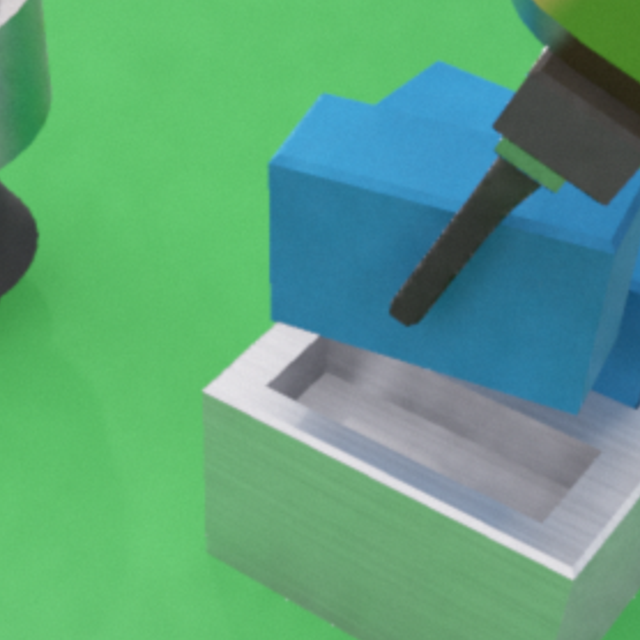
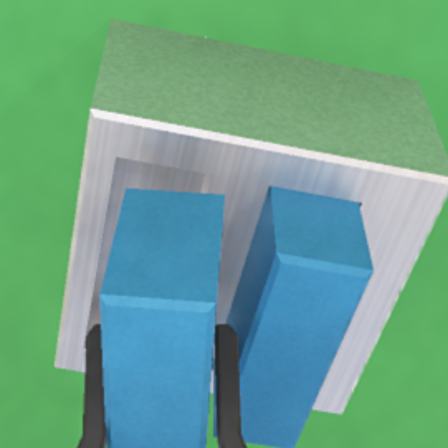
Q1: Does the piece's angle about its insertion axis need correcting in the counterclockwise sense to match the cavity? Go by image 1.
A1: No.

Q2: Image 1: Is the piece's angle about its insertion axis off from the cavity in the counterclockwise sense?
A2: Yes.

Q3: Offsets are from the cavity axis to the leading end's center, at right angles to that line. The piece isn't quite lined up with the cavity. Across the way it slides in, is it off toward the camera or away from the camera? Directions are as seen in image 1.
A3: away

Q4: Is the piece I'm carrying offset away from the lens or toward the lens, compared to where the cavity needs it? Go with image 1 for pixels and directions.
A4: It's offset away from the lens.

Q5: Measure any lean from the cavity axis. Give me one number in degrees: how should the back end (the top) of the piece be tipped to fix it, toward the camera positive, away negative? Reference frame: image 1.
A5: -3°

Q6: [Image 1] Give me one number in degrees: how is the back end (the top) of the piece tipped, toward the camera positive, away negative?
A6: +3°
